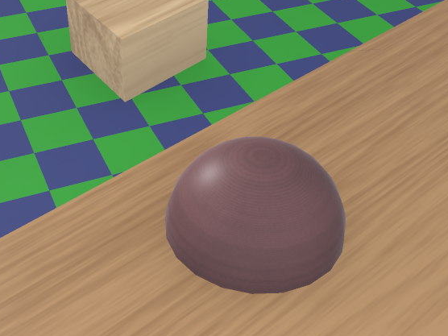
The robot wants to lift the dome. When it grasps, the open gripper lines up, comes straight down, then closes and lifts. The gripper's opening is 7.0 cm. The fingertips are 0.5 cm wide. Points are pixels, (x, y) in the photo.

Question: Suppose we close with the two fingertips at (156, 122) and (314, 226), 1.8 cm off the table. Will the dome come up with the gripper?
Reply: No.
